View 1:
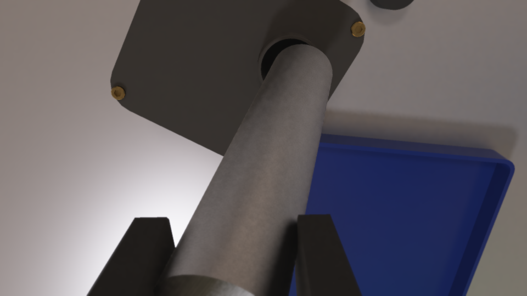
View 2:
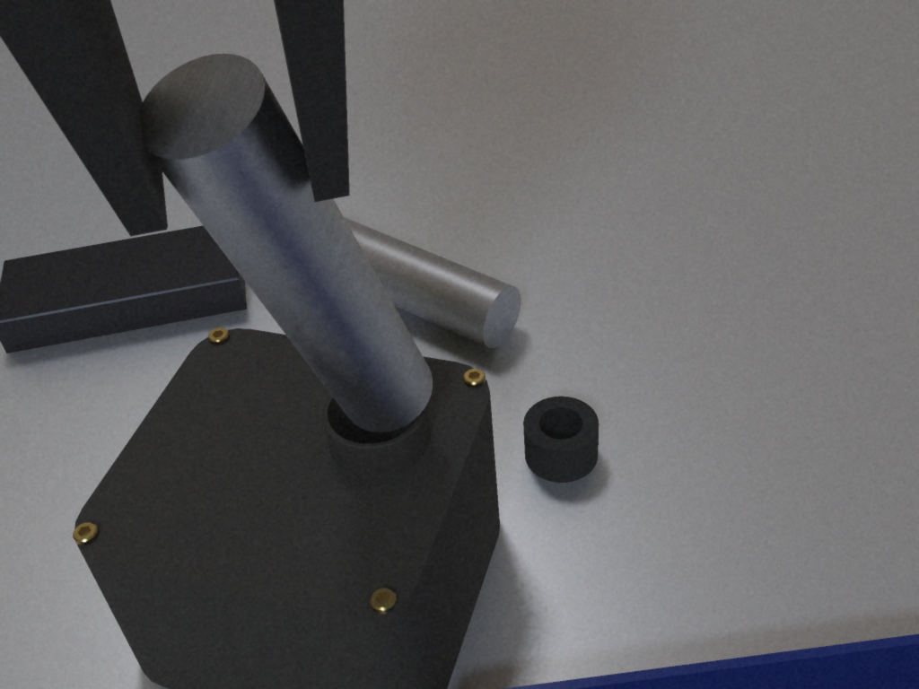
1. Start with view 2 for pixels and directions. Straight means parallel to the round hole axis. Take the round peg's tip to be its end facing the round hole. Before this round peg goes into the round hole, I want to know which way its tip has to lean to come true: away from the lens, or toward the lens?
Toward the lens
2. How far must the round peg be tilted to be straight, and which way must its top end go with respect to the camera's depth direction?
13.6 degrees, top end away from the camera
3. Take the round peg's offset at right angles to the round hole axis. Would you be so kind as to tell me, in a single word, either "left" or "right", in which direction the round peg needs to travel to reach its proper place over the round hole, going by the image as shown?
left
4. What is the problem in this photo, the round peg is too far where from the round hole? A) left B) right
B
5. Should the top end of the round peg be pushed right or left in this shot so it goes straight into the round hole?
Right.
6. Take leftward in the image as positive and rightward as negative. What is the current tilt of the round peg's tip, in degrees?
-13.2°
